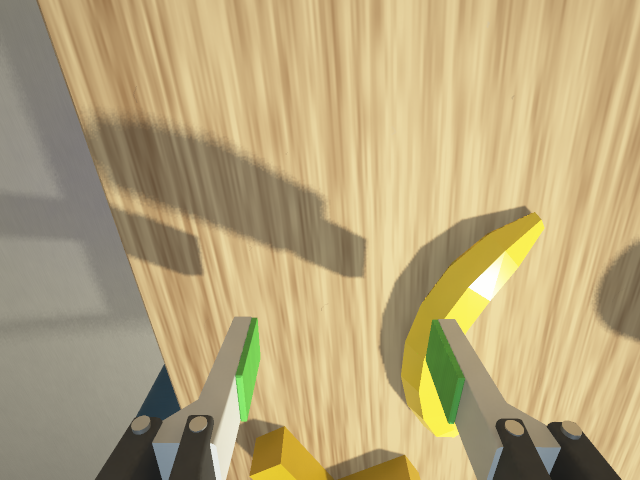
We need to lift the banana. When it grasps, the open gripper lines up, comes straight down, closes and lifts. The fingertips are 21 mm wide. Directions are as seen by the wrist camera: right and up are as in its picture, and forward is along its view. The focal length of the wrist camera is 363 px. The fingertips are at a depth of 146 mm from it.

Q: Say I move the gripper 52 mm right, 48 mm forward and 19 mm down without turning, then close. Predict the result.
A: It's held firmly, and lifts cleanly.
